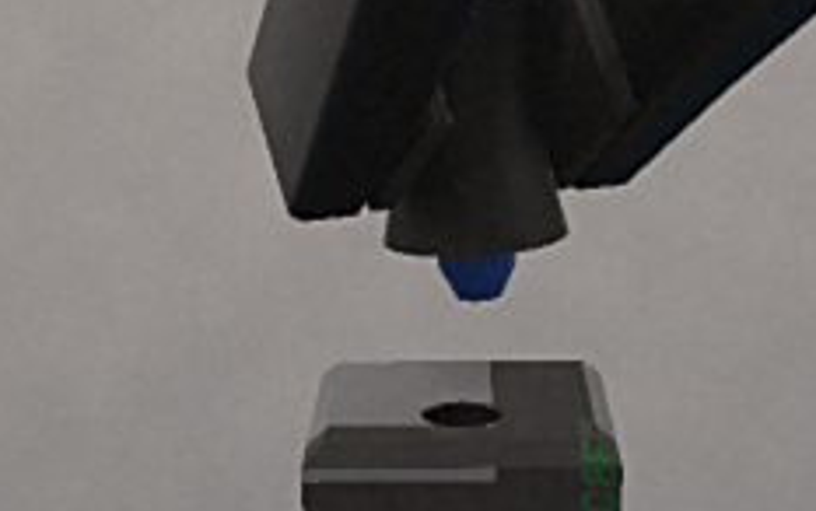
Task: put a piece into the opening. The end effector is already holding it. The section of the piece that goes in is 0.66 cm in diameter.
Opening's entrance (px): [461, 414]
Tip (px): [479, 296]
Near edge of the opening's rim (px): [461, 426]
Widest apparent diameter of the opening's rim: 78 px
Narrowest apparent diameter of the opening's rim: 24 px
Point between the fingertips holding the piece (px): [444, 124]
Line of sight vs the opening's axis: 72°
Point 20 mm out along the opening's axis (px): [460, 186]
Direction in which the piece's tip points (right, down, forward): [0.06, 0.95, 0.30]
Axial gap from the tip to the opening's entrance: 11 mm
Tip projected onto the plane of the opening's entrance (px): [480, 421]
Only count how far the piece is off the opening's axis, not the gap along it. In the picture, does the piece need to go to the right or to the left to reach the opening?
It needs to go to the left.
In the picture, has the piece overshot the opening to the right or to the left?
It has overshot to the right.
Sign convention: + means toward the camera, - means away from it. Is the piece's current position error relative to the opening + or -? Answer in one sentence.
The error is +.
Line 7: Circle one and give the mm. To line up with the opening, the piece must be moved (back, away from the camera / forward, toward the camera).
Back, away from the camera, 2 mm
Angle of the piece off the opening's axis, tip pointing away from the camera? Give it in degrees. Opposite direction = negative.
0
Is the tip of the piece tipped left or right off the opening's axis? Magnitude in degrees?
Right, 3°
